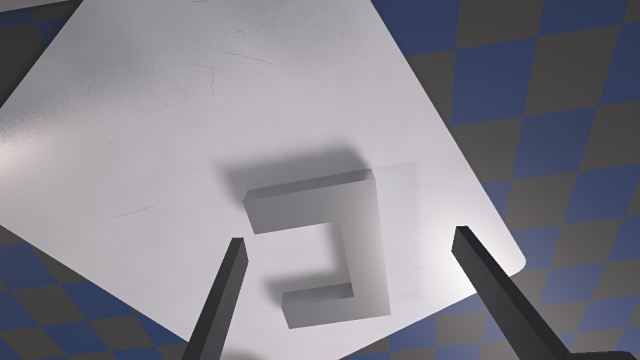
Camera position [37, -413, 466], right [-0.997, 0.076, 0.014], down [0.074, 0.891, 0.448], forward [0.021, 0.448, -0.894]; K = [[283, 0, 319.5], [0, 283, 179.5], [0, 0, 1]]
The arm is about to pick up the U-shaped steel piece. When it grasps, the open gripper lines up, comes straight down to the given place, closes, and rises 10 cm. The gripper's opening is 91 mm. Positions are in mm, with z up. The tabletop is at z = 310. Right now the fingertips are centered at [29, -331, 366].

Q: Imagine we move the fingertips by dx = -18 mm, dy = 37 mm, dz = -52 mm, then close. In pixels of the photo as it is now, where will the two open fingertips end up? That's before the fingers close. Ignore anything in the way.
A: [300, 237] and [437, 230]

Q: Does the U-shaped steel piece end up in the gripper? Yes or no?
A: Yes

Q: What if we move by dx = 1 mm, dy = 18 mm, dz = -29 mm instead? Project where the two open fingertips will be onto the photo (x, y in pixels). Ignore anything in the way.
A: [262, 239] and [423, 230]

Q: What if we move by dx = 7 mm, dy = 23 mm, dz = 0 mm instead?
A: [242, 286] and [431, 277]

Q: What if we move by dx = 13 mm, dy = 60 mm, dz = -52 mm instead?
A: [260, 266] and [390, 260]

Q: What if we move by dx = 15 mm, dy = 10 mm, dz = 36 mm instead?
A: [187, 343] and [449, 330]

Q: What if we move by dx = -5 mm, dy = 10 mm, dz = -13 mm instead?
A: [265, 245] and [447, 235]

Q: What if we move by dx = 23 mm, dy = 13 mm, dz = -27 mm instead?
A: [221, 237] and [386, 228]

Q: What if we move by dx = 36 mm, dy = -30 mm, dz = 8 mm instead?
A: [131, 207] and [375, 194]
